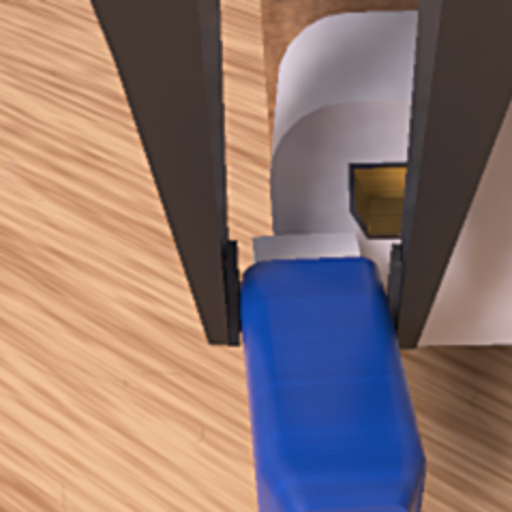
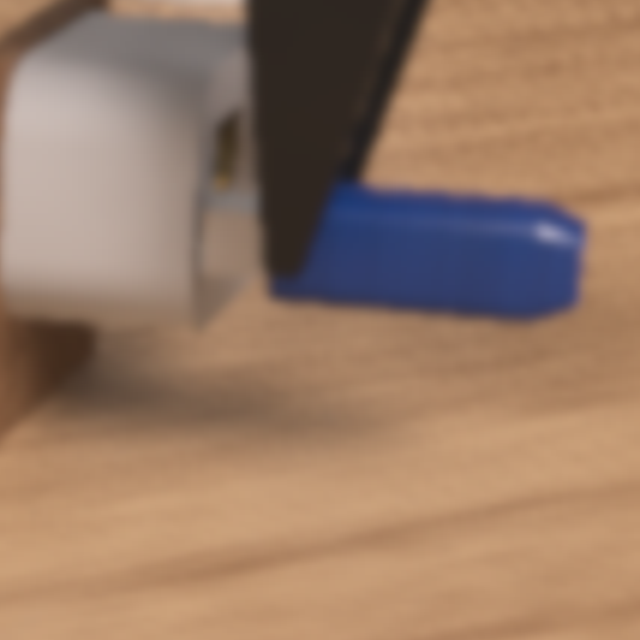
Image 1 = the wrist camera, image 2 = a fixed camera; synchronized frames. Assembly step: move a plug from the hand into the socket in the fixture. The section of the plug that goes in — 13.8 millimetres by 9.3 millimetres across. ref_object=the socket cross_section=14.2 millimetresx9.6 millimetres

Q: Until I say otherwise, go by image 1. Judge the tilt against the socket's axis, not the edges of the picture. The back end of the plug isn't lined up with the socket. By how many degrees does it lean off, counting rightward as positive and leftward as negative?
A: +7°
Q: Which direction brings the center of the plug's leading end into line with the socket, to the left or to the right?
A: Right
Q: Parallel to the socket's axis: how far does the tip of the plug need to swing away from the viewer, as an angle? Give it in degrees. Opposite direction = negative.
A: 2
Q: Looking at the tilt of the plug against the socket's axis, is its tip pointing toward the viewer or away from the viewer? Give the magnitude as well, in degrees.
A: 2 deg toward
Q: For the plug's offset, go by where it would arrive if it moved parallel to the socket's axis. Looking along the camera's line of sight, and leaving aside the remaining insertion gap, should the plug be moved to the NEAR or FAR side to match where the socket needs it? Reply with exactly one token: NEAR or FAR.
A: NEAR
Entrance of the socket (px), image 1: [409, 201]
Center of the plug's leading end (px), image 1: [302, 262]
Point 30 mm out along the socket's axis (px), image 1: [420, 341]
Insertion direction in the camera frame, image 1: [0.02, -0.73, 0.69]
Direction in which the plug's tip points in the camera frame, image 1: [-0.10, -0.74, 0.66]
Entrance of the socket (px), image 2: [226, 153]
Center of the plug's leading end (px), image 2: [207, 233]
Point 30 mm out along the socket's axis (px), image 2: [443, 168]
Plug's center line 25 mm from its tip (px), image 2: [392, 249]
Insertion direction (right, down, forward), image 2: [-0.93, -0.12, 0.36]
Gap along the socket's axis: 0.10 cm
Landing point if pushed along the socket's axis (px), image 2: [200, 233]
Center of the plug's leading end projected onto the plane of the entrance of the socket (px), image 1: [303, 258]
